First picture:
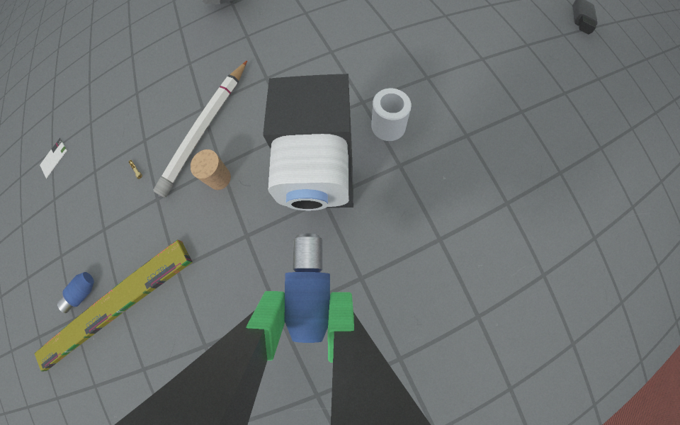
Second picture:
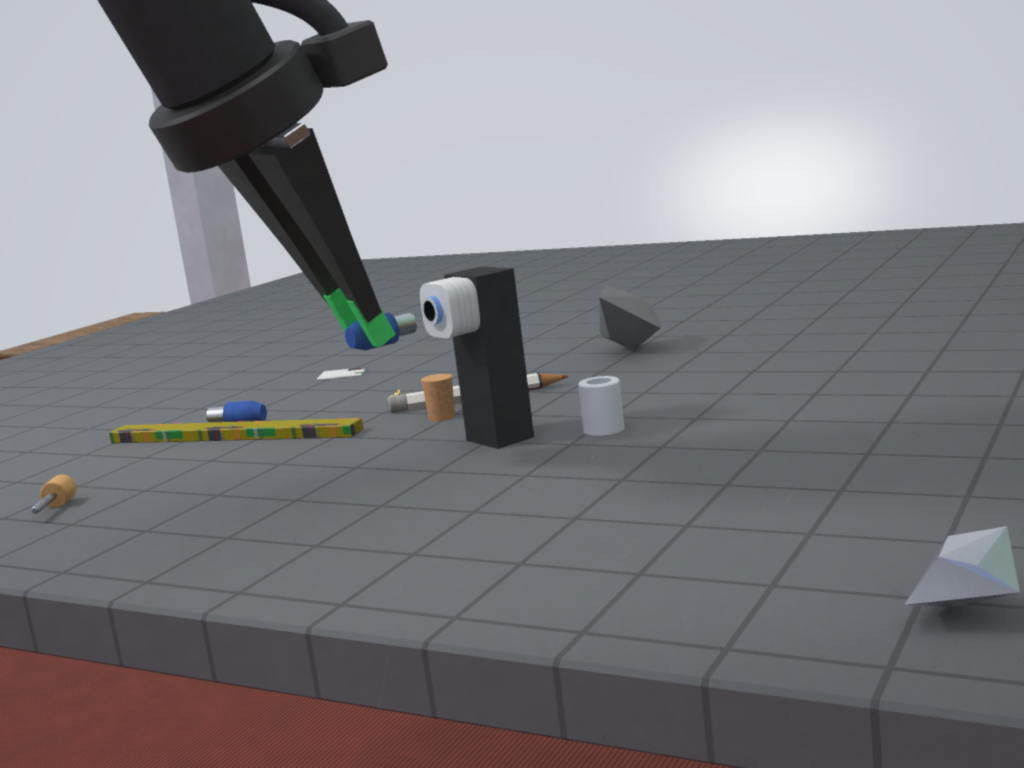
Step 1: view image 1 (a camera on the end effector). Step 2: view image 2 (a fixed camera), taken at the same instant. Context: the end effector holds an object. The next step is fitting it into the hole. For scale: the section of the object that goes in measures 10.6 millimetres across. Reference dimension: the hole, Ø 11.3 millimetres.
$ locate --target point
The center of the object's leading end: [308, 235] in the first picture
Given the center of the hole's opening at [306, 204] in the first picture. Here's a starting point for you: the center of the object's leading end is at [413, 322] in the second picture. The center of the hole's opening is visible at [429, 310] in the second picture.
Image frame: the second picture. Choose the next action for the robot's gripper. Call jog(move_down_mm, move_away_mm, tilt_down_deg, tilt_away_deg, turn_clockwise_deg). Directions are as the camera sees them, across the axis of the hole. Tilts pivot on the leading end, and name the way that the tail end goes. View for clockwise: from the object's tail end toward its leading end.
jog(-3.9, -0.7, 0, 0, 0)
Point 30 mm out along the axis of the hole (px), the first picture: [305, 289]
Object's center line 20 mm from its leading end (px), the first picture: [307, 290]
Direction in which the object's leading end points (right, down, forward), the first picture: [0.00, -0.97, 0.26]
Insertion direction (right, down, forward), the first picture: [0.00, -0.97, 0.26]
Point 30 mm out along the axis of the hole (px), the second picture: [380, 322]
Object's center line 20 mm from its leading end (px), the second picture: [380, 330]
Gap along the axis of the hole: 10.4 mm
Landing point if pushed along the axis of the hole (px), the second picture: [430, 318]
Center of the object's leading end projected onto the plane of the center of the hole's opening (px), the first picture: [308, 207]
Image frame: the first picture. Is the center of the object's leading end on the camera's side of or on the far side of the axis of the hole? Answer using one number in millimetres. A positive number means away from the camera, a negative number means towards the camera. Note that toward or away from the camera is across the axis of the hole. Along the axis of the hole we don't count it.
3.9
